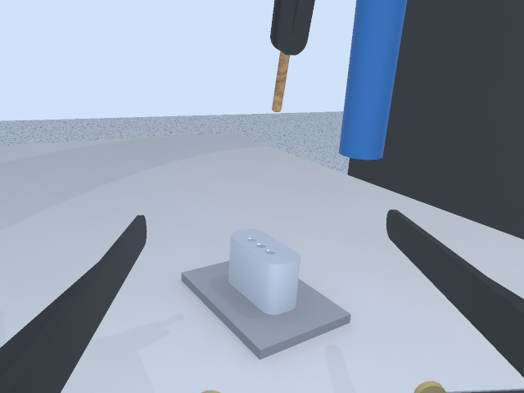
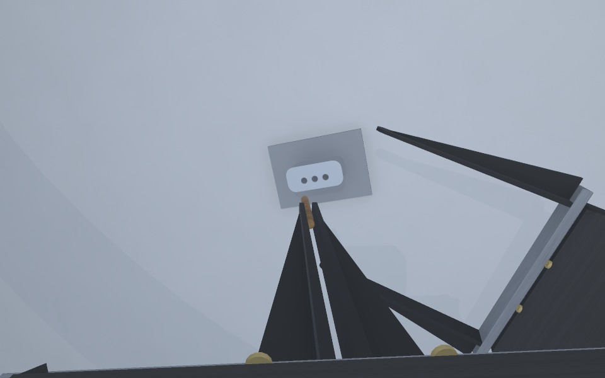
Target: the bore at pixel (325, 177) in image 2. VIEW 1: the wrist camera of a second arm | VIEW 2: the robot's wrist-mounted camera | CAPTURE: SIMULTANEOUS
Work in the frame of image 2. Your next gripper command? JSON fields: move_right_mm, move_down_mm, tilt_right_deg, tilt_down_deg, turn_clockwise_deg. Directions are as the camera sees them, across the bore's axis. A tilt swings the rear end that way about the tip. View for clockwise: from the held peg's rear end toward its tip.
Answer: {"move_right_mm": 3.9, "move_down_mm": -0.4, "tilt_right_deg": -13, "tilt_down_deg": -1, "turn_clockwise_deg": 0}
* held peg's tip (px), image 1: (276, 110)
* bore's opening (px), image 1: (270, 252)
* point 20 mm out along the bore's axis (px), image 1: (273, 214)
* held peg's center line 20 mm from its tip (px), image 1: (282, 67)
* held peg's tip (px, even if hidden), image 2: (304, 199)
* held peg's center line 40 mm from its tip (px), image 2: (309, 221)
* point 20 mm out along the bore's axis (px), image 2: (322, 182)
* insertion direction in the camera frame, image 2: [0.18, -0.21, 0.96]
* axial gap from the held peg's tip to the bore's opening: 69.2 mm
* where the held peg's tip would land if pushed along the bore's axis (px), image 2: (320, 177)
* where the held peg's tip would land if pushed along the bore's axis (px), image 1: (266, 249)
